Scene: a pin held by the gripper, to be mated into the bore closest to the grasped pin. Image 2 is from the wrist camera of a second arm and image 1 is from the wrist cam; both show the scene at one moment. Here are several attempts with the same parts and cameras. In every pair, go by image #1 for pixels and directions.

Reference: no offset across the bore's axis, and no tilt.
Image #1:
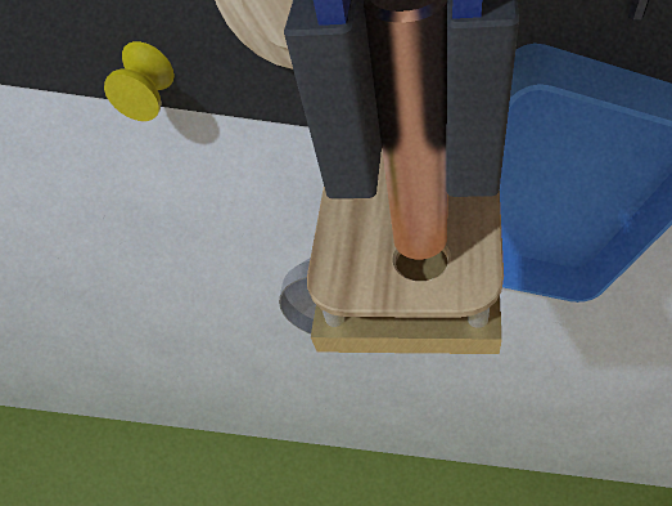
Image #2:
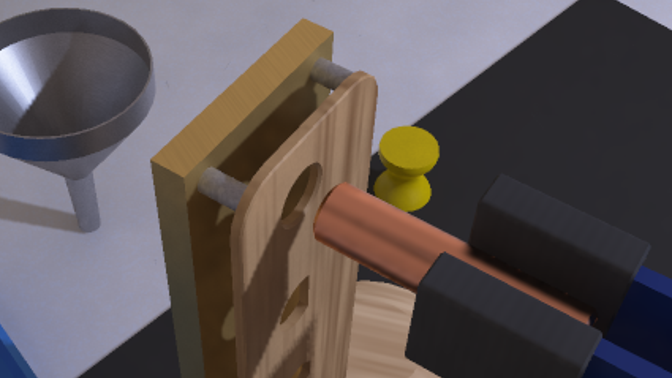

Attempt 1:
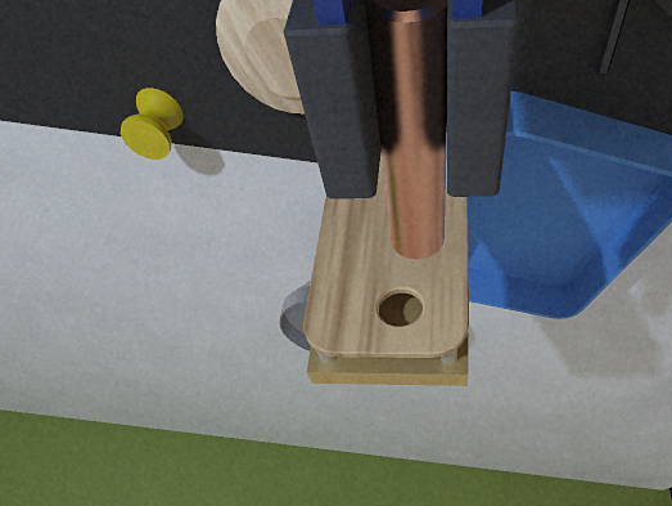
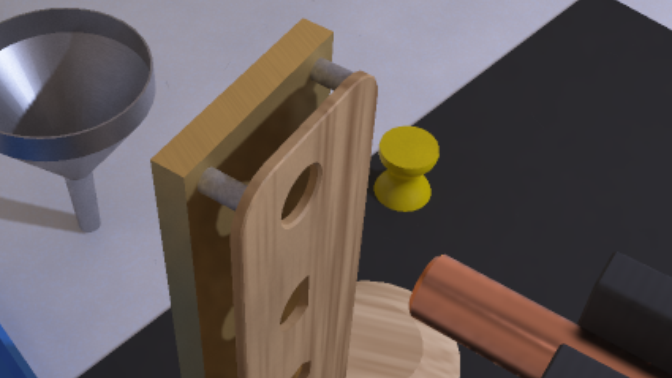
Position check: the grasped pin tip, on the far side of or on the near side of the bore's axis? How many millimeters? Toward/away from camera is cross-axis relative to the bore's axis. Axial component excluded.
Near side, 3.4 mm
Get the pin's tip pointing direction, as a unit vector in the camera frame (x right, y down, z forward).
[0.06, 0.49, 0.87]

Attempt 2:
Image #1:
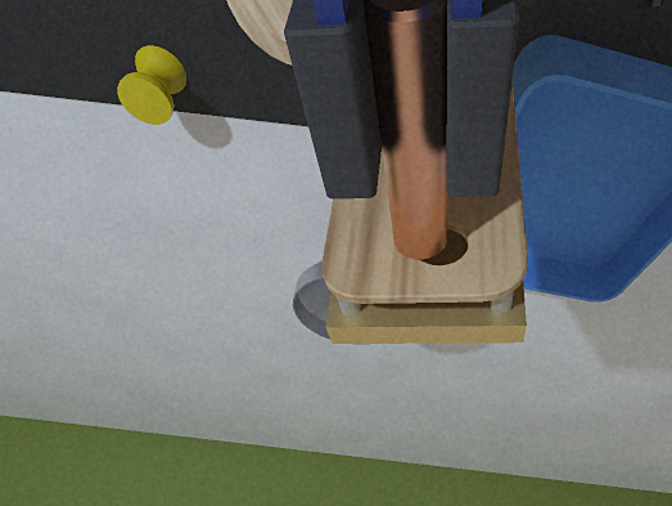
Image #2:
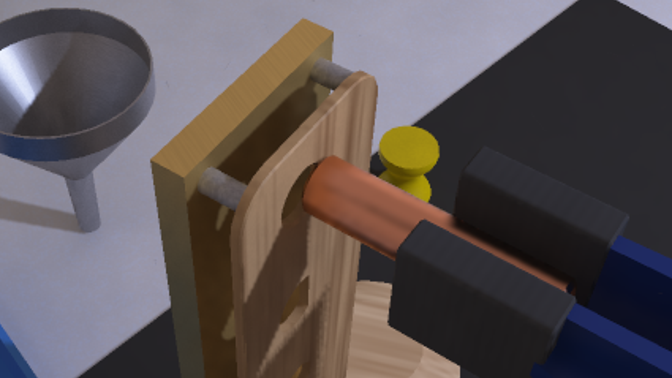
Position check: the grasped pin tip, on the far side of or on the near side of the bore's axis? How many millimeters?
Far side, 0.5 mm
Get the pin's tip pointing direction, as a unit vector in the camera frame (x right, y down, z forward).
[0.08, 0.49, 0.87]
